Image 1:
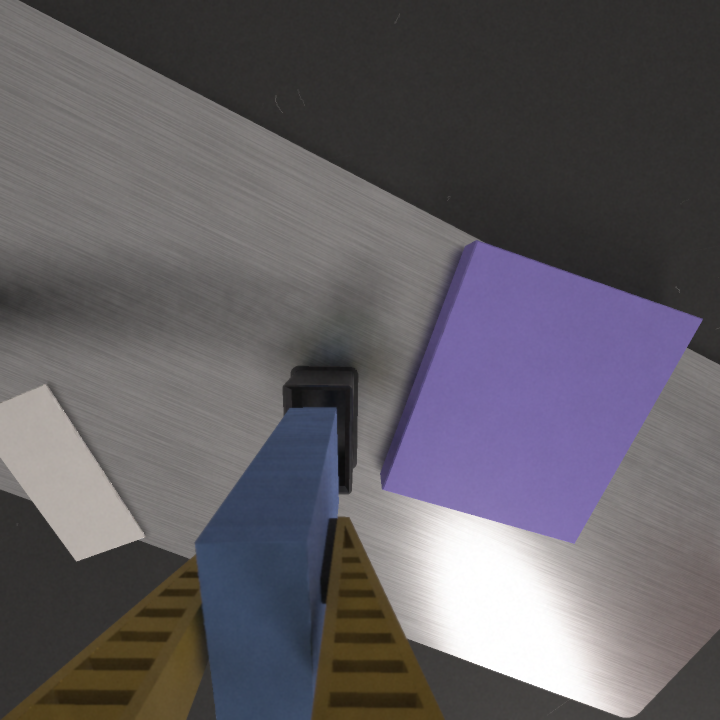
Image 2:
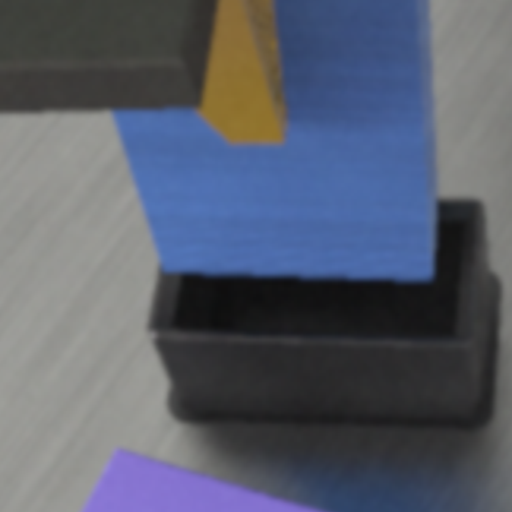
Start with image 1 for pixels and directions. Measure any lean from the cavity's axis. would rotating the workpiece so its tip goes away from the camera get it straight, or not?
no

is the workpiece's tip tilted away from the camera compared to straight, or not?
yes

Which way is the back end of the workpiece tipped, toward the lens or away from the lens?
Toward the lens

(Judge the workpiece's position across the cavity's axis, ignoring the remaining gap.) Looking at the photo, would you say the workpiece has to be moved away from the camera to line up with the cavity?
No
